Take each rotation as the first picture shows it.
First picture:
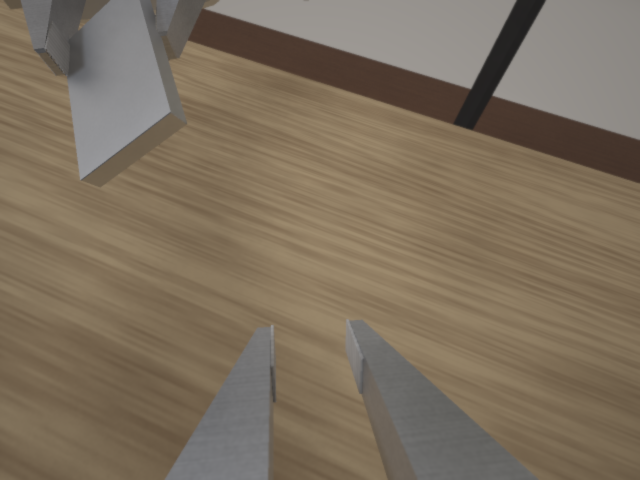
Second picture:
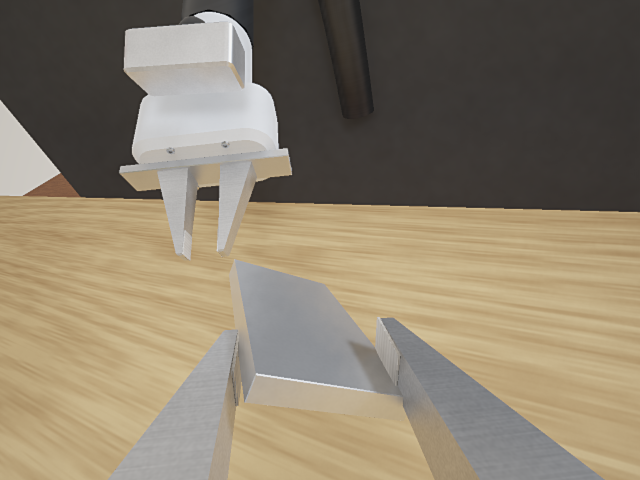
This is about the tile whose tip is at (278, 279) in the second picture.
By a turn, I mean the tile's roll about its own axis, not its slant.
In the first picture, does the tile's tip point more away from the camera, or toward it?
Toward

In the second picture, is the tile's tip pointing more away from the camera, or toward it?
Away

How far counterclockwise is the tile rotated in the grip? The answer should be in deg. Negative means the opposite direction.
24

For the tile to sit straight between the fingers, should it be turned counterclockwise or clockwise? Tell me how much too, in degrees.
Clockwise, 24°
